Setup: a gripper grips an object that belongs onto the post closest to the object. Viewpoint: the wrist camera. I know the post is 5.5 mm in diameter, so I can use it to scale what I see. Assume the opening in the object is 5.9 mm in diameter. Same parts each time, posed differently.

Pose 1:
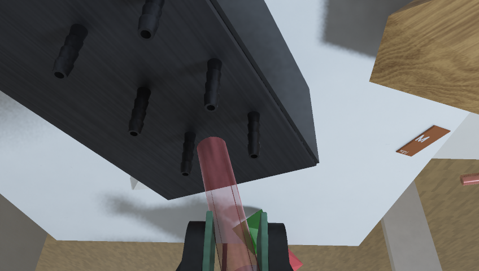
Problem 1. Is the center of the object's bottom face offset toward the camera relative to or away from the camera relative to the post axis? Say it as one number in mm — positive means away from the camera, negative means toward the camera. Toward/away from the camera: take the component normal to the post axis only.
1.1
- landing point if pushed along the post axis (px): (214,110)

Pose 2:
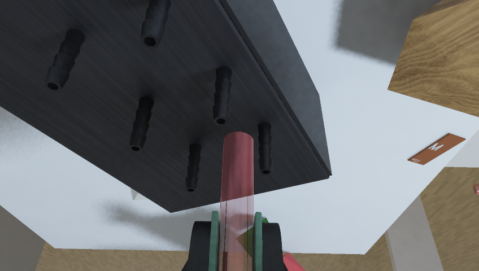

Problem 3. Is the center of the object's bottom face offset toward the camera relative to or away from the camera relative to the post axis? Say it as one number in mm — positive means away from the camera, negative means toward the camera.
4.4
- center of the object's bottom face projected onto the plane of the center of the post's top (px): (238,131)
